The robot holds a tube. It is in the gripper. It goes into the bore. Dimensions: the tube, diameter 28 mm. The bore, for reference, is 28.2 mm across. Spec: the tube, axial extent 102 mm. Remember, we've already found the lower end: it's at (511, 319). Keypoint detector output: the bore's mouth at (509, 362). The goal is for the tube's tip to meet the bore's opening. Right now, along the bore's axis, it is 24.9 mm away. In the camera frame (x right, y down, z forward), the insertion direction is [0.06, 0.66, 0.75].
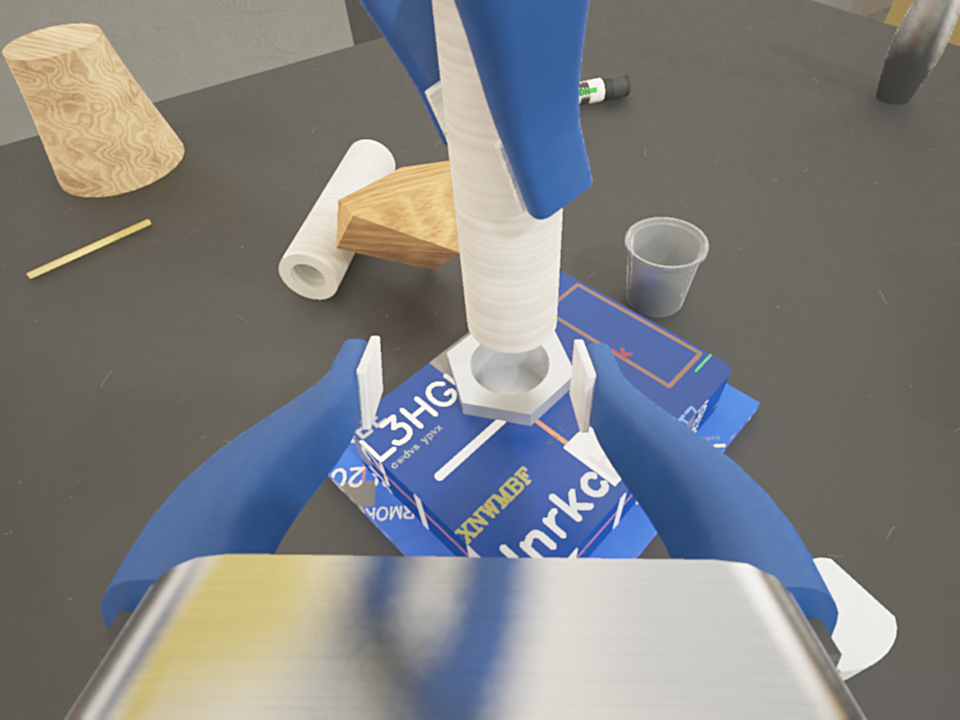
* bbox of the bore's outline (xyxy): [470, 333, 549, 394]

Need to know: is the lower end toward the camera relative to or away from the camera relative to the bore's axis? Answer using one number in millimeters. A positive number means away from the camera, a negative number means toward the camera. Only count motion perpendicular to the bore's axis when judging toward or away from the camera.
-3.2

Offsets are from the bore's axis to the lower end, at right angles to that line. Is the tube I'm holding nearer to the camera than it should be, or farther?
It's nearer than it should be.
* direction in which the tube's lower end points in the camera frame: [0.06, 0.66, 0.75]
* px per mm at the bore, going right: 2.8
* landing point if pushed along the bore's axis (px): (513, 369)
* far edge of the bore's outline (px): (508, 333)
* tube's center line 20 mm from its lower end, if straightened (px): (510, 271)
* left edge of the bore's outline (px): (469, 364)
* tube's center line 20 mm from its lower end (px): (510, 271)
